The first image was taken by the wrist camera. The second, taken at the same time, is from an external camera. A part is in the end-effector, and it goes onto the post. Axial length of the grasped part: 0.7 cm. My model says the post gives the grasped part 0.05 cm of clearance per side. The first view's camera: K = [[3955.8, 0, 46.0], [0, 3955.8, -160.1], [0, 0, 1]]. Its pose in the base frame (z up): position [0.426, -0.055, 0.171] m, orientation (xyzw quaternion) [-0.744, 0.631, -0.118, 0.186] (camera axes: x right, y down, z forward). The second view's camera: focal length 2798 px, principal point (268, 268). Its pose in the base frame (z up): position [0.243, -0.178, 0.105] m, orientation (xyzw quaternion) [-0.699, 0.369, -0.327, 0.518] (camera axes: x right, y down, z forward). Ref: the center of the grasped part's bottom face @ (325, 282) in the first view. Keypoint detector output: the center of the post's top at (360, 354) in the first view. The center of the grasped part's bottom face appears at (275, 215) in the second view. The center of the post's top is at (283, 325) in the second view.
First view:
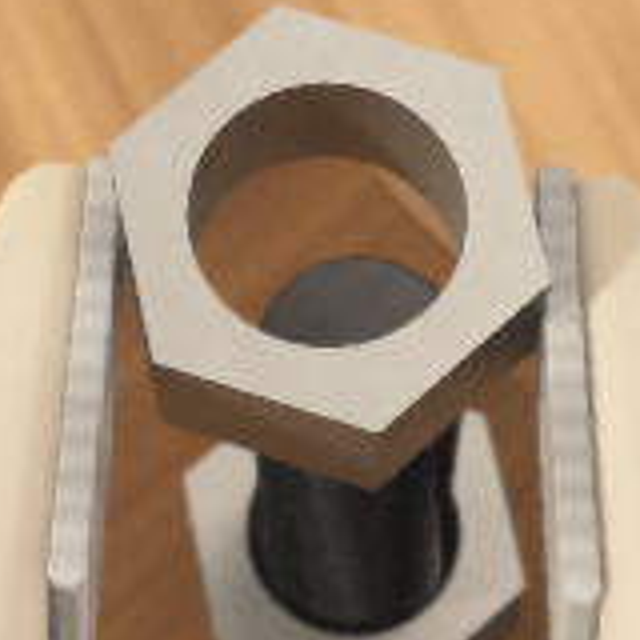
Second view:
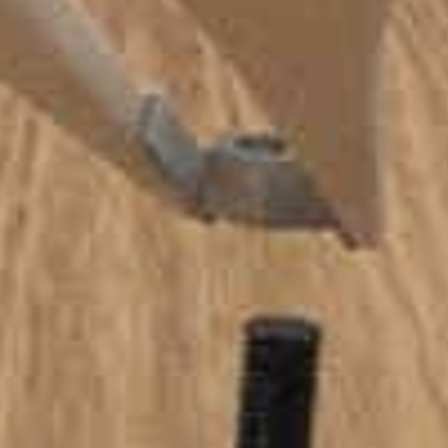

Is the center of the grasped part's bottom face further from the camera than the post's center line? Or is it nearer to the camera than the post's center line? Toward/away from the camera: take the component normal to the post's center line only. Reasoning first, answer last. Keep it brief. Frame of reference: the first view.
The first view: bottom at (325, 282), post at (360, 354)
The second view: bottom at (275, 215), post at (283, 325)
Let g be the gap along the axis, d the offset away from the first view's camera, and s the offset to the right in the first view
s ≈ -1.3 mm
In the first view it looks 2.3 mm out along the axis: 0.31 g + 0.95 d + 0.01 s = 2.3
In the second view it looks 10.4 mm out along the axis: 0.96 g + 0.25 d - 0.1 s = 10.4
Solving: g = 11.0 mm, d = -1.2 mm
So: Nearer
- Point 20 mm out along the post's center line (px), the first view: (368, 159)
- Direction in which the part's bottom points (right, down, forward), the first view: [0.06, 0.42, 0.90]
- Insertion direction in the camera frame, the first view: [0.06, 0.42, 0.90]
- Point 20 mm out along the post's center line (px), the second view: (299, 122)
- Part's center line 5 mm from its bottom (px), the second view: (279, 164)
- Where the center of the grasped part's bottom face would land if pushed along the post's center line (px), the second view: (267, 325)
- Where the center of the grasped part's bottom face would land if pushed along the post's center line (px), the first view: (324, 381)
